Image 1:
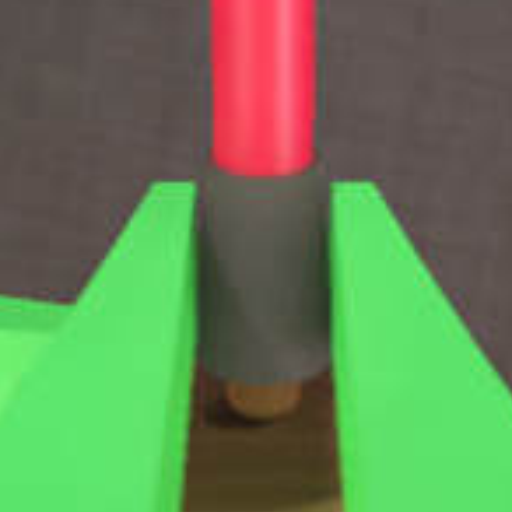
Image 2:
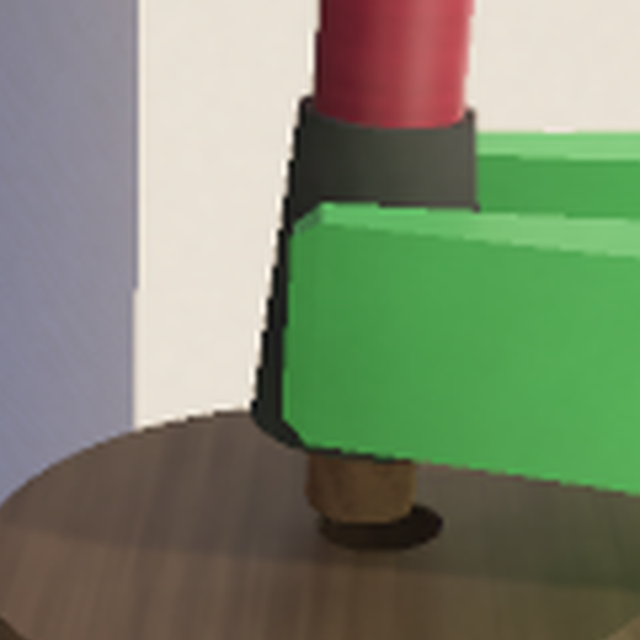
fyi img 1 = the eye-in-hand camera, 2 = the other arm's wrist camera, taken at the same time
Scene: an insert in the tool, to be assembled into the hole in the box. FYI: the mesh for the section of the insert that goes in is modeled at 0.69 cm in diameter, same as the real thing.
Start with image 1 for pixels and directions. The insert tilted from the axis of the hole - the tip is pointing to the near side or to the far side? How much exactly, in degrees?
4.8 degrees to the far side
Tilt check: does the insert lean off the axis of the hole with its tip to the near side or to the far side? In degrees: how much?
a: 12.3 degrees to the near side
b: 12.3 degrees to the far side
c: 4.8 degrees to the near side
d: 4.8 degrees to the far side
d
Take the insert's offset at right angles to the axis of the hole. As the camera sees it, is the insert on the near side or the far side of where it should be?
the far side
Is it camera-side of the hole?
No.
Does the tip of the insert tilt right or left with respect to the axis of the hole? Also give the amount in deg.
0.6 degrees left
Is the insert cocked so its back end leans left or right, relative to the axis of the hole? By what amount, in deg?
0.6 degrees right
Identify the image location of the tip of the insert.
(263, 397)
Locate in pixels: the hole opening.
(241, 409)
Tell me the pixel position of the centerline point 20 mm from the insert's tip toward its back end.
(263, 209)
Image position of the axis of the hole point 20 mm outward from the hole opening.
(237, 213)
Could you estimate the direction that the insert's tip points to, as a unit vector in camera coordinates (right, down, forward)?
[0.00, 0.96, 0.29]
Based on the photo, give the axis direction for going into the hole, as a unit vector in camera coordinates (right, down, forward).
[0.01, 0.98, 0.21]
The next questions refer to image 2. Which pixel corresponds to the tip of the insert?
(359, 501)
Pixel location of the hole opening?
(379, 524)
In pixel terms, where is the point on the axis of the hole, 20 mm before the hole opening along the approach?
(375, 217)
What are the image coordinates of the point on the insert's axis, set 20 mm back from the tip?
(381, 197)
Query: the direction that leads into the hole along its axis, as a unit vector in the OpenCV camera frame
[0.02, 0.94, 0.35]
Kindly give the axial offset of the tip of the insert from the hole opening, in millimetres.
0.6
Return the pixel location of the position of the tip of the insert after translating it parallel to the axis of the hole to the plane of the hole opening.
(359, 510)
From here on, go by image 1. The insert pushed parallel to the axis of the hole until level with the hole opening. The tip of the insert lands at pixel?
(263, 403)
